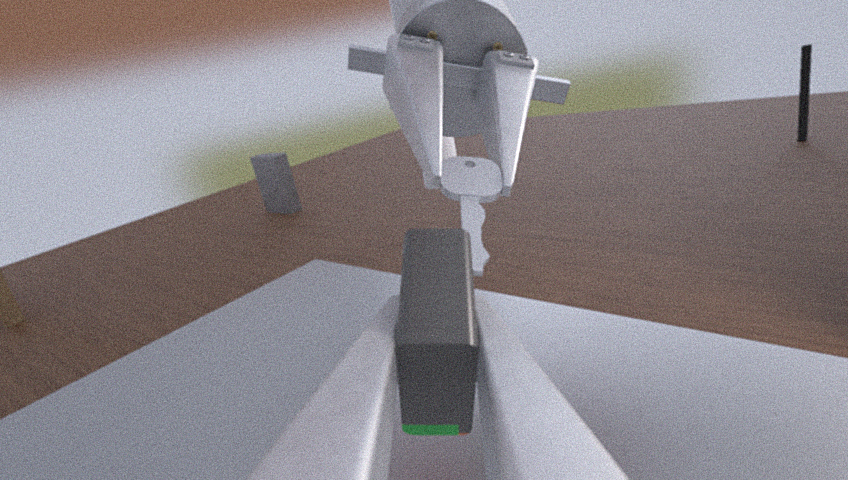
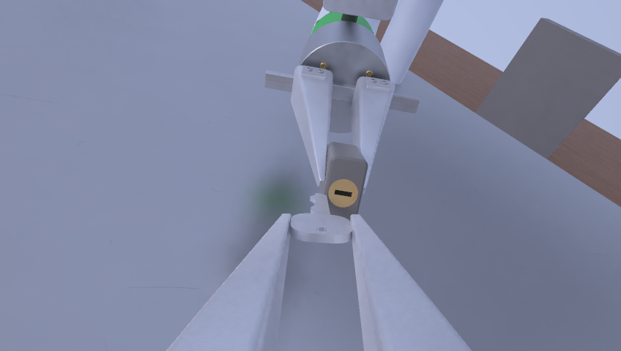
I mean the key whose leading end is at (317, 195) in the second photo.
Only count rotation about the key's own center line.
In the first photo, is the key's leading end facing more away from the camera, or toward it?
toward

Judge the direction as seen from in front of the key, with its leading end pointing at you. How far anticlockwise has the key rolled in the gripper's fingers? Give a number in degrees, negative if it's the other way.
4.0
